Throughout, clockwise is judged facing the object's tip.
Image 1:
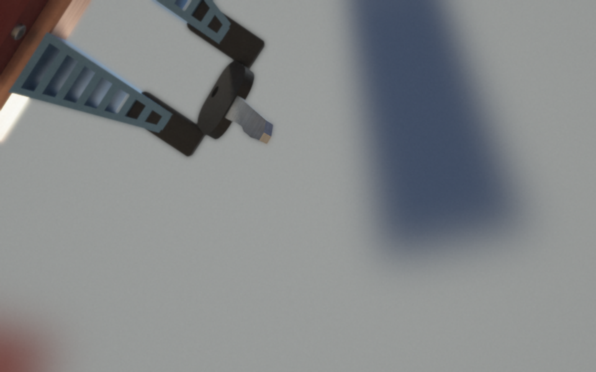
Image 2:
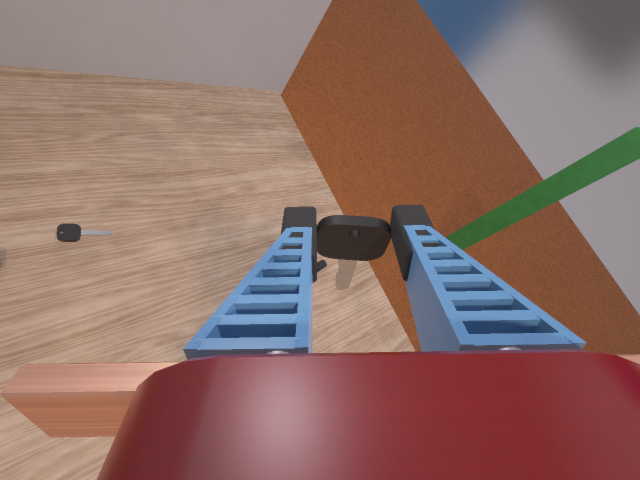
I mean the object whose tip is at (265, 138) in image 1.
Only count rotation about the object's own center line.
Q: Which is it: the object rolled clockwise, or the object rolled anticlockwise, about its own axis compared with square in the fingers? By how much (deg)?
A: 4.1° anticlockwise
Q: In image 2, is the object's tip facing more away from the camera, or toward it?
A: Away
